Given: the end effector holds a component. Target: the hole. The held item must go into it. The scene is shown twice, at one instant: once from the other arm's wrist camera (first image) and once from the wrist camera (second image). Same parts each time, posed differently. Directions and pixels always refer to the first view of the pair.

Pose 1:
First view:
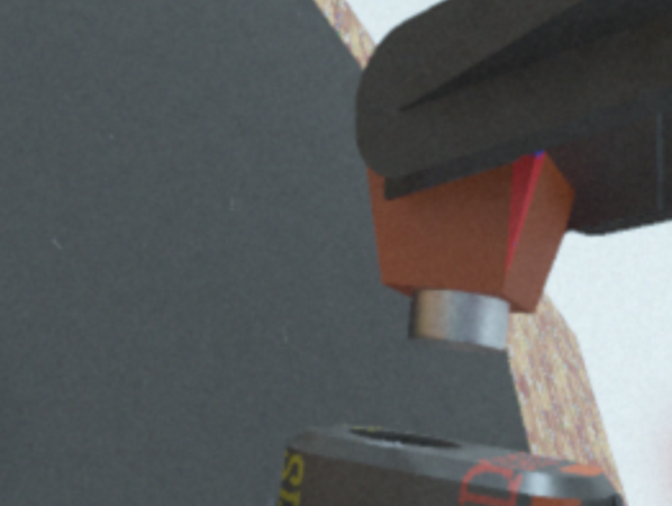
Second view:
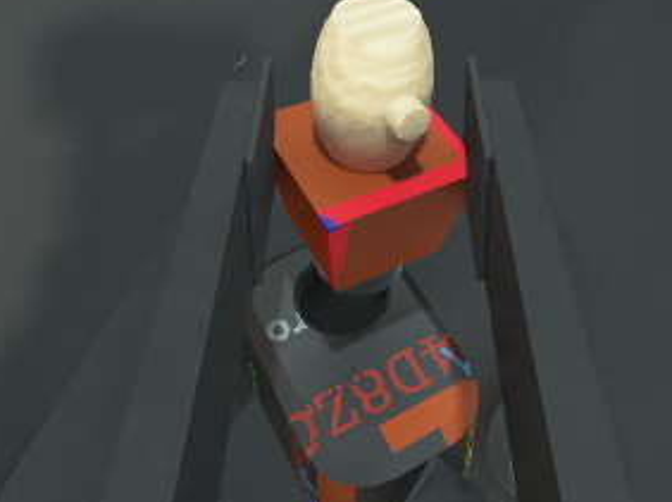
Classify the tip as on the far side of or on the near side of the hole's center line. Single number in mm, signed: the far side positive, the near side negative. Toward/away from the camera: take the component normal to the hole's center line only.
-0.9
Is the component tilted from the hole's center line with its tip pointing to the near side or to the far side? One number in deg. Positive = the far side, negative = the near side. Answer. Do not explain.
-6
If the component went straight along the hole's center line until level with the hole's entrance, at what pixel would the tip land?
[441, 444]
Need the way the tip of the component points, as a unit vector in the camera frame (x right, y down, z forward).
[-0.12, 0.99, -0.04]
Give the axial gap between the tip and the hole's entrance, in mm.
11.8 mm

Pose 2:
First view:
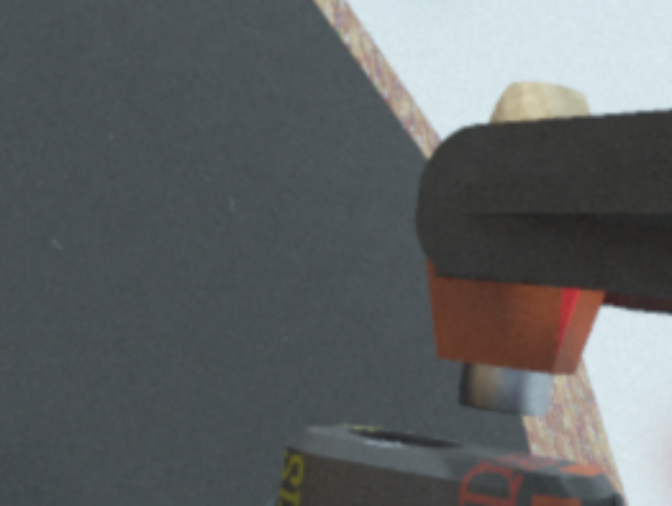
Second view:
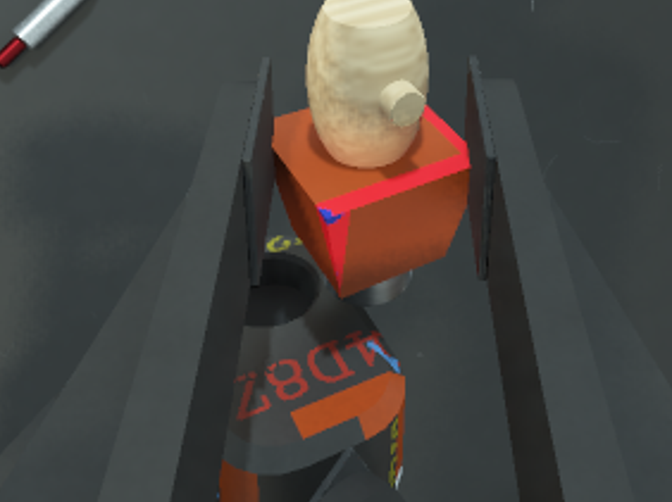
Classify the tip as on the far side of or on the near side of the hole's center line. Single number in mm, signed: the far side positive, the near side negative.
7.4
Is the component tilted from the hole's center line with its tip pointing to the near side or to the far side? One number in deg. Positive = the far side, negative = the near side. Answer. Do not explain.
1
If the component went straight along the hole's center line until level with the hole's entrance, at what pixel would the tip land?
[497, 446]
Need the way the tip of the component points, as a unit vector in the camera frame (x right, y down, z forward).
[-0.14, 0.99, 0.07]
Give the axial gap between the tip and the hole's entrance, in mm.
4.6 mm

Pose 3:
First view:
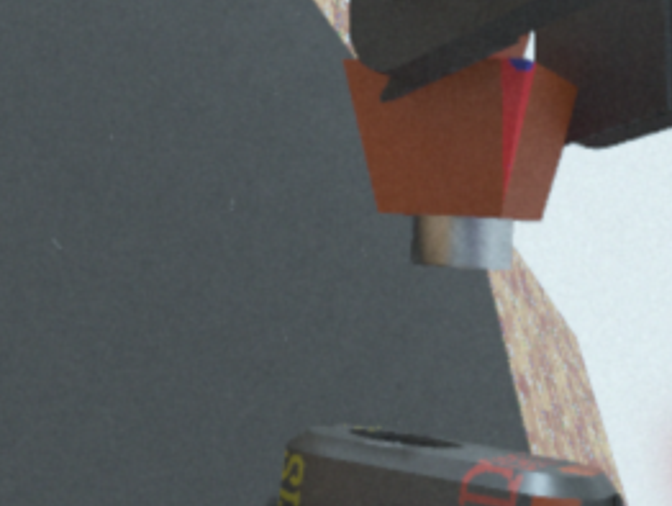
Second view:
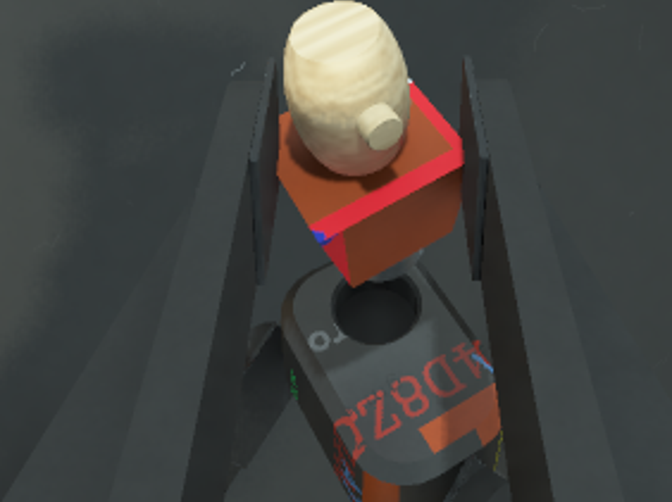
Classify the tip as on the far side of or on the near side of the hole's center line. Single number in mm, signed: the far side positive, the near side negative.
-3.4
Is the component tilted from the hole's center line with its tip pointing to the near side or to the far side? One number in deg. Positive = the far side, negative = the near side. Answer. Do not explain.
6
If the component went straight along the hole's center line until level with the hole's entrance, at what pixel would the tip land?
[435, 445]
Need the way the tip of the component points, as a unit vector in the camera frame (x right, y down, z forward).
[-0.05, 0.98, 0.17]
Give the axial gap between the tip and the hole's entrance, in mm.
20.8 mm
